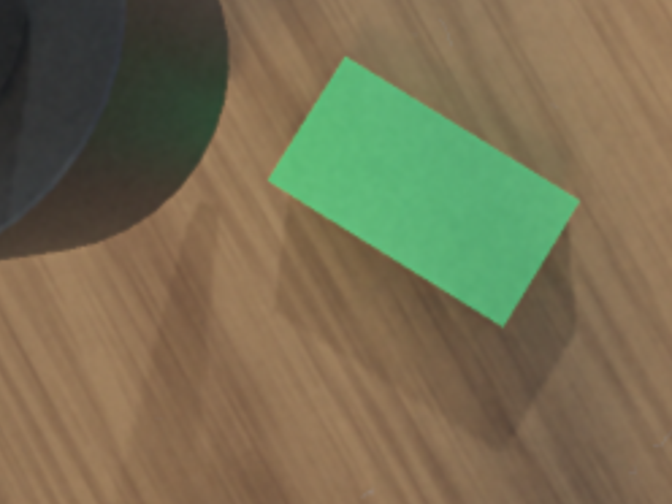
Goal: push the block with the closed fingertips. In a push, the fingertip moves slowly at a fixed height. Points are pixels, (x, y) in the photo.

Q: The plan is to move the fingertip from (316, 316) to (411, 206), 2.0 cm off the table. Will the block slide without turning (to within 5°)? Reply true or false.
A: true
